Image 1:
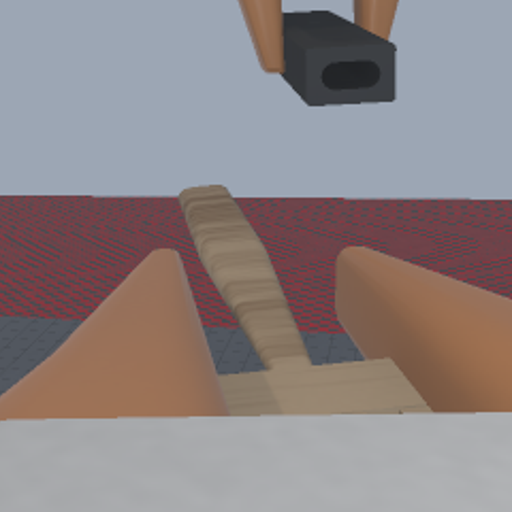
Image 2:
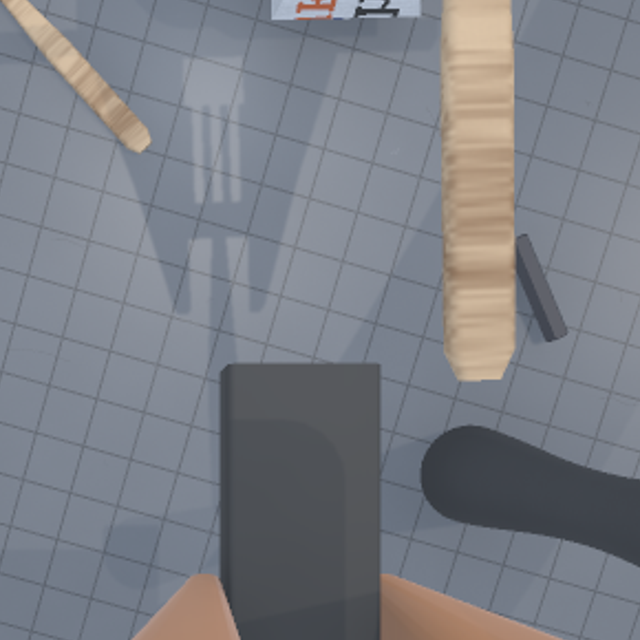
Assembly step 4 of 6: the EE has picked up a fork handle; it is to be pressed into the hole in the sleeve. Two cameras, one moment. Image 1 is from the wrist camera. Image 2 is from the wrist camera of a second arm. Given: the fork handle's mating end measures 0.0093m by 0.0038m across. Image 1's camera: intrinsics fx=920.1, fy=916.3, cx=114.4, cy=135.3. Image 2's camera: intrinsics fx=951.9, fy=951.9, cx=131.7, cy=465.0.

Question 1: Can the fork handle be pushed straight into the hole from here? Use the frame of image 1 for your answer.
No. Tilt the fork handle's back end 5° down in the image, pivoting on its leading end. Turn it 2° clockwise, as seen from its back end. Move the fork handle 26.3 mm right and 22.0 mm up in the image. Then slide it straight in.
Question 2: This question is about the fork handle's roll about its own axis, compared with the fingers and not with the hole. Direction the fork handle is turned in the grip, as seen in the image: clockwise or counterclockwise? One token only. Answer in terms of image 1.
counterclockwise
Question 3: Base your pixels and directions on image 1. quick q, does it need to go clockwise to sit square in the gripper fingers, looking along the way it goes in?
yes
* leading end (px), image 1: x=201, y=192
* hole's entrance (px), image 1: x=350, y=75
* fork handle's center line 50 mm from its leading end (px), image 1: x=242, y=273
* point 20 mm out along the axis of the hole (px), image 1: x=379, y=97
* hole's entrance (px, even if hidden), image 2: x=296, y=368
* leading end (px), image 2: x=479, y=380
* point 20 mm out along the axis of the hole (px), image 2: x=296, y=186
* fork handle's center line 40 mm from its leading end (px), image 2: x=476, y=66
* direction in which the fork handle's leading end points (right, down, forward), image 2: [0.04, 1.00, 0.09]
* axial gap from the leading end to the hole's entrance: 0.5 mm
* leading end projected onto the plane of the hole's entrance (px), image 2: x=479, y=384
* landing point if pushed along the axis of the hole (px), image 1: x=201, y=191
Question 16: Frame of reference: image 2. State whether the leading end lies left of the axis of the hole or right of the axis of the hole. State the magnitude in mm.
right, 21.2 mm
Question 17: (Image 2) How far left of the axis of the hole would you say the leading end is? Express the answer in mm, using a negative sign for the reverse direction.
-21.2
